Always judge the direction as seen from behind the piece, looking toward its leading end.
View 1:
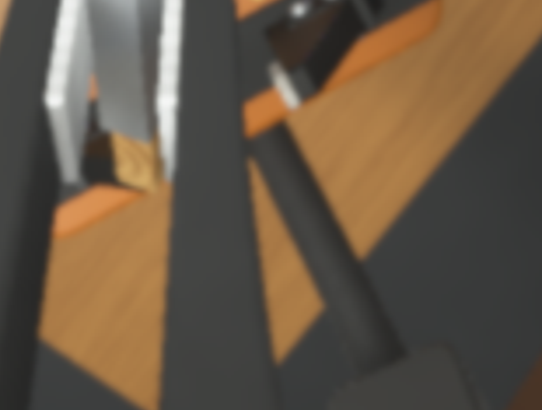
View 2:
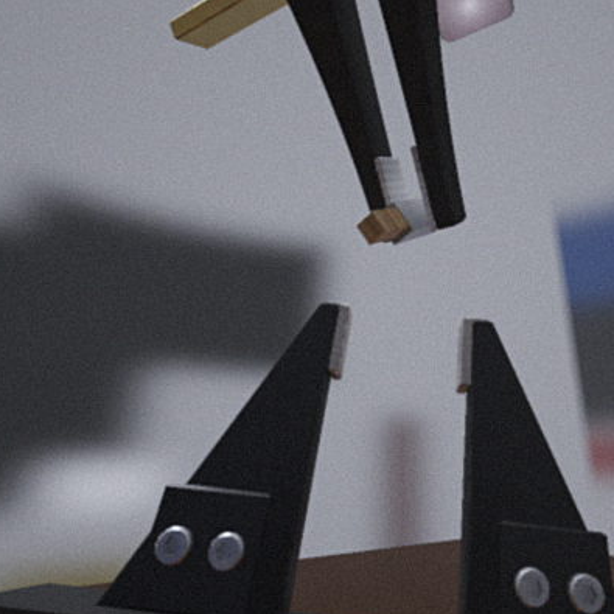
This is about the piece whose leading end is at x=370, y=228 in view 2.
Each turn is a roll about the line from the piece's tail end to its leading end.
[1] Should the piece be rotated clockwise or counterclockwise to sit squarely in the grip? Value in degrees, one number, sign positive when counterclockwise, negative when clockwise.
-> 23
